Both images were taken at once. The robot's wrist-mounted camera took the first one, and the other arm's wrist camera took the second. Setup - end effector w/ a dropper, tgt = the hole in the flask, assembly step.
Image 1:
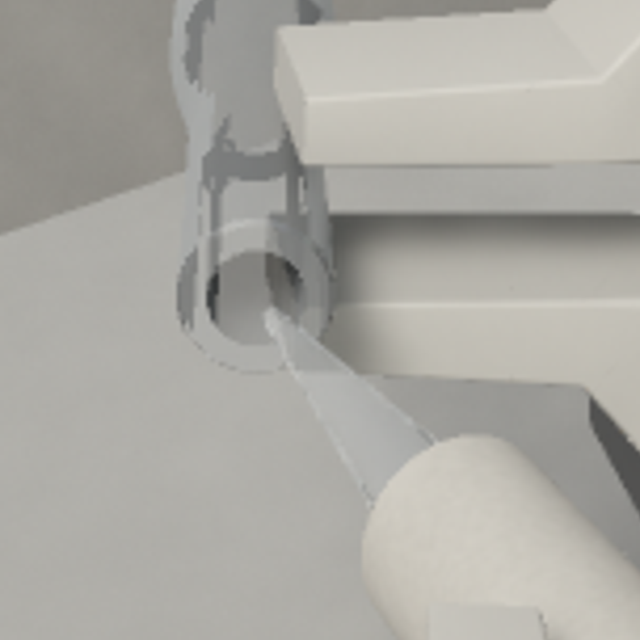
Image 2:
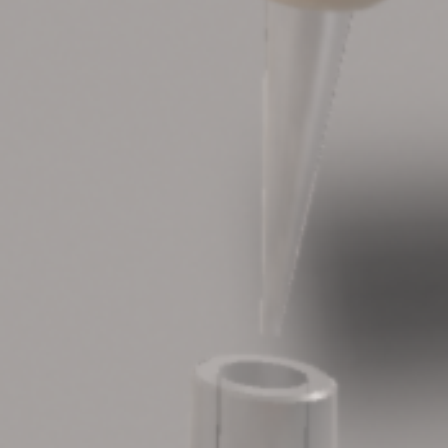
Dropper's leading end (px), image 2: (270, 333)
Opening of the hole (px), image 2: (262, 374)
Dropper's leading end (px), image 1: (271, 316)
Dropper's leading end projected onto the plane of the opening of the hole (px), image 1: (271, 294)
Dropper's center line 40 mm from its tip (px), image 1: (484, 569)
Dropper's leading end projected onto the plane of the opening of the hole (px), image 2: (269, 378)

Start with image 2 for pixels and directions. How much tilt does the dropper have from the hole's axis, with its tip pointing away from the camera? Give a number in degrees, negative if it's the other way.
19

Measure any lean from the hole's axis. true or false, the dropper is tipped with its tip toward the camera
false
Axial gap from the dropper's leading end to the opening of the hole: 4.1 mm

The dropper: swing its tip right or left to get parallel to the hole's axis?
Right
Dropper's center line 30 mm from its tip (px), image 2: (305, 39)
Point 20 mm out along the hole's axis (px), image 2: (265, 161)
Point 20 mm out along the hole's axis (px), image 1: (256, 414)

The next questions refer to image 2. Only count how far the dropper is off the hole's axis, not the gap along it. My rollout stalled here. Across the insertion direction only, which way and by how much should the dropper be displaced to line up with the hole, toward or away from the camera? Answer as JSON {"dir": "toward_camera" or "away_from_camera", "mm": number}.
{"dir": "away_from_camera", "mm": 1.2}
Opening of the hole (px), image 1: (256, 298)
